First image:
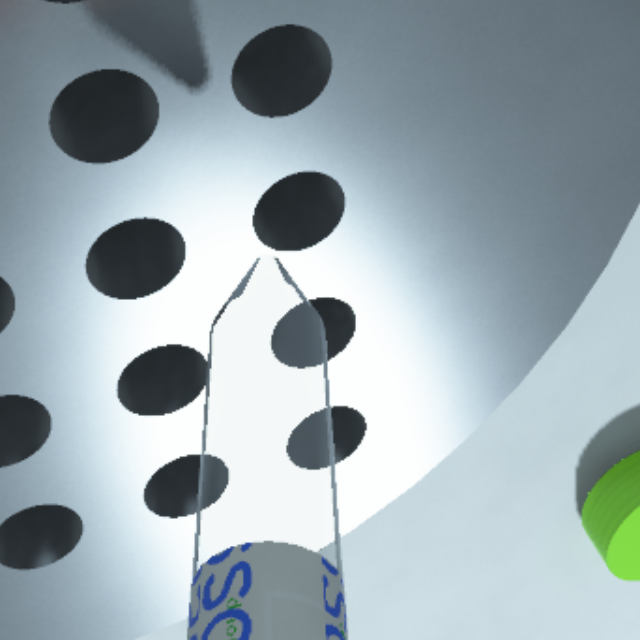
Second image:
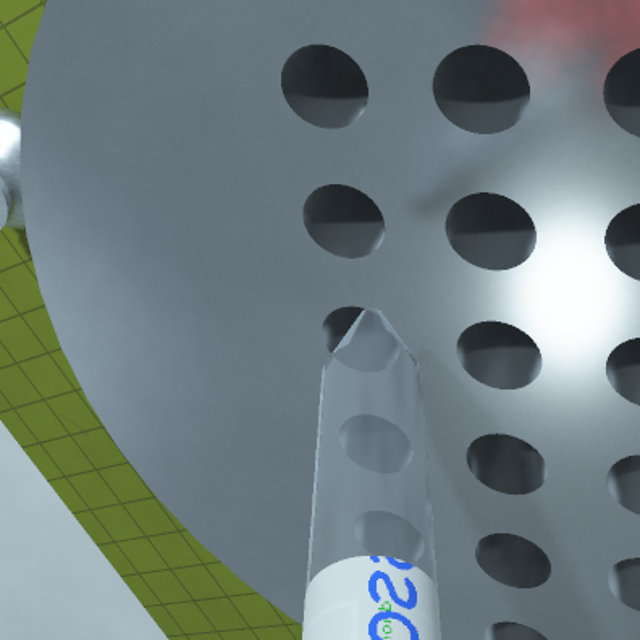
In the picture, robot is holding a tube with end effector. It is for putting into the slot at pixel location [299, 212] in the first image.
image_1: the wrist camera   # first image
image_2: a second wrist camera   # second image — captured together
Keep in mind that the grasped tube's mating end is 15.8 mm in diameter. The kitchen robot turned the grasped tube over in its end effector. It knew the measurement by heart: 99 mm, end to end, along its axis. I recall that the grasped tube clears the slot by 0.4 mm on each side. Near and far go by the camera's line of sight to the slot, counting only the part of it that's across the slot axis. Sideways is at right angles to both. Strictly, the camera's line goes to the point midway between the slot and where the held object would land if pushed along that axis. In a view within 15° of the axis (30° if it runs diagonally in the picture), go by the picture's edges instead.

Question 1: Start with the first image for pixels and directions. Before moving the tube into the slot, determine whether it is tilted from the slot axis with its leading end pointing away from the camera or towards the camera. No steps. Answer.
away

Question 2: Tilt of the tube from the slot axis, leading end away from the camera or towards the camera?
away

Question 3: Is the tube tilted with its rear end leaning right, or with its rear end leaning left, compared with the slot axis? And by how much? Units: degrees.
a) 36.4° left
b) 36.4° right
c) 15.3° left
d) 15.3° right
c

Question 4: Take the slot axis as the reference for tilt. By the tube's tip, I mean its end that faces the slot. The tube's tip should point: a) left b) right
a

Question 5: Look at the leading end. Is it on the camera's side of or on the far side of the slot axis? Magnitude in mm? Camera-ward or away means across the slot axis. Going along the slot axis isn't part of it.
camera's side, 9.3 mm

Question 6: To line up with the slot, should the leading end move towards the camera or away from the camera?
away

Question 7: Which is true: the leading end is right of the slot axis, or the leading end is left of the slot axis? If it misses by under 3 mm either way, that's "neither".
left

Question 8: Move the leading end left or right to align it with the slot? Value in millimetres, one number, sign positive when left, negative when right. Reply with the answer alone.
-8.1
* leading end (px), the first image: (267, 264)
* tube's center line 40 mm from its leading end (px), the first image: (267, 510)
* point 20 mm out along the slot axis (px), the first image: (340, 293)
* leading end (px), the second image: (371, 316)
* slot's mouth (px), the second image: (343, 221)
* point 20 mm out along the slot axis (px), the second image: (306, 286)
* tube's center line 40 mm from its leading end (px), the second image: (371, 529)
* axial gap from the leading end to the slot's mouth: 17.4 mm
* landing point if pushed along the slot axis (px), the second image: (397, 257)
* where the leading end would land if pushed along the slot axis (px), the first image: (237, 194)
